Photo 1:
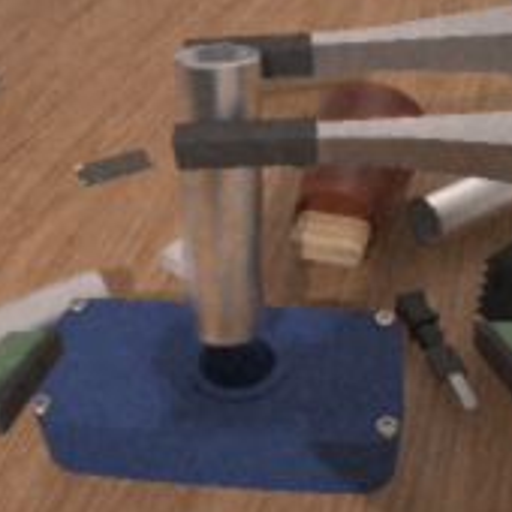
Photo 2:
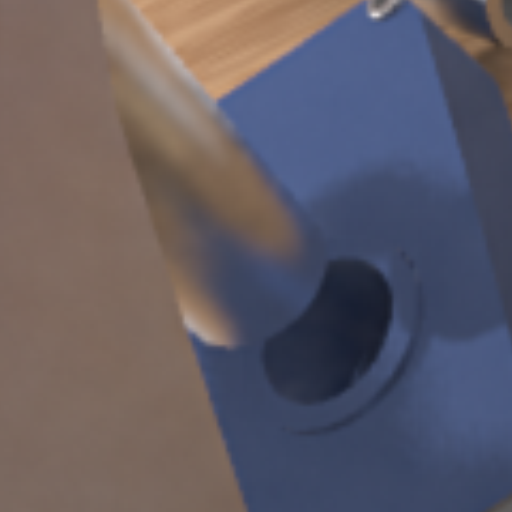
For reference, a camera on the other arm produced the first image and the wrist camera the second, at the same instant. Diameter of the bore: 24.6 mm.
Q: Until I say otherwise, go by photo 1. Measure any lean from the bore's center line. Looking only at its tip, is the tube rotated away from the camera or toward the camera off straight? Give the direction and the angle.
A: Toward the camera, 11°
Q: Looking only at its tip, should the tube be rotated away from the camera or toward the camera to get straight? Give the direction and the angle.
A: Away from the camera, 11°
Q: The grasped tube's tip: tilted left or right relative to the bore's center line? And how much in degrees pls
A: 1° left
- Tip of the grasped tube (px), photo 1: (226, 323)
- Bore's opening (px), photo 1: (237, 360)
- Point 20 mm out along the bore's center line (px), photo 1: (234, 315)
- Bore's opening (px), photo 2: (325, 329)
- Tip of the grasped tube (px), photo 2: (253, 275)
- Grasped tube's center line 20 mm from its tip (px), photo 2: (183, 201)
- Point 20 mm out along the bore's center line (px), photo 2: (242, 278)
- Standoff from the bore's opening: 17 mm
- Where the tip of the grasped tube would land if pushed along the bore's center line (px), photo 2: (322, 318)
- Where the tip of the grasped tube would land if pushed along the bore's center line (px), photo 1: (229, 360)
